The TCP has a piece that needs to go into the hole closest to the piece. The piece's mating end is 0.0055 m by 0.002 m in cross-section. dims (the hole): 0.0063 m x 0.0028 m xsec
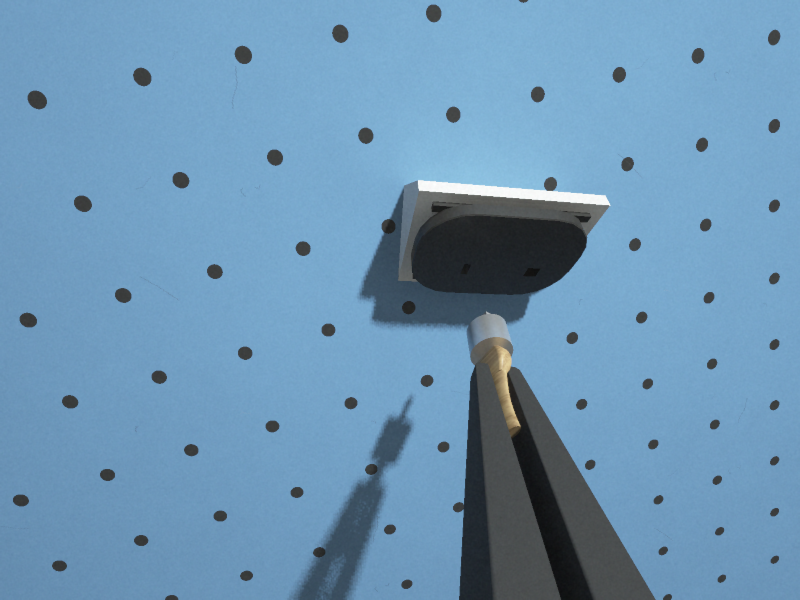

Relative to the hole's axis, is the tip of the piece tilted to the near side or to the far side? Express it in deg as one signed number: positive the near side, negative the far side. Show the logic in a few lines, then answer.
If it were straight, the piece would be seen about 60° from end-on
It's seen about 39° from end-on
Its rear end leans 60 - 39 = 21° to the near side, so its tip points to the far side
Final answer: -21
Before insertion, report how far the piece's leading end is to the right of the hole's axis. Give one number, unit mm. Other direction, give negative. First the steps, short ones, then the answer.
Tip at (483, 317), hole at (465, 269)
Gap along the axis ≈ 23.2 mm
Pushed straight in, it lands at (473, 266)
Its miss has a component of 7.8 px right
Scale that way ≈ 2.58 px/mm
Offset = 7.8 / 2.58 = 3.0 mm
Final answer: 3.0
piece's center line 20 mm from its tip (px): (492, 356)
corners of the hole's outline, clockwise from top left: (464, 264), (471, 264), (466, 274), (460, 273)
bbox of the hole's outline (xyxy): [460, 264, 471, 274]
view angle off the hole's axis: 53 degrees
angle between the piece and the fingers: 0 degrees
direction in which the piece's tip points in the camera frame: [0.03, -0.59, 0.81]
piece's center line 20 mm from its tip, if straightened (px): (493, 368)
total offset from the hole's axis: 3.0 mm
